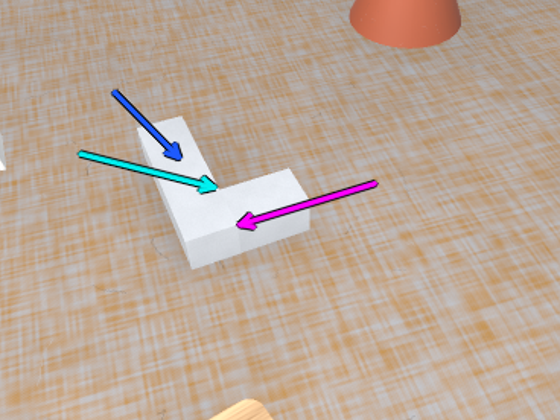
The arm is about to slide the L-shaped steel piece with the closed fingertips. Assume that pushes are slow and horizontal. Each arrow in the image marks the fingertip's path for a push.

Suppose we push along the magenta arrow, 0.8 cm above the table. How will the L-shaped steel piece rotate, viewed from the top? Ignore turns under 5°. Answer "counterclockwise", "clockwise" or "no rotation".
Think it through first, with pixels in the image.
The push goes from [374, 183] to [240, 224].
In the image, it goes mostly left.
The center of mass is at [209, 194].
The push's line passes below the center of mass.
Pushing left, below the center of mass, turns it clockwise.
Answer: clockwise
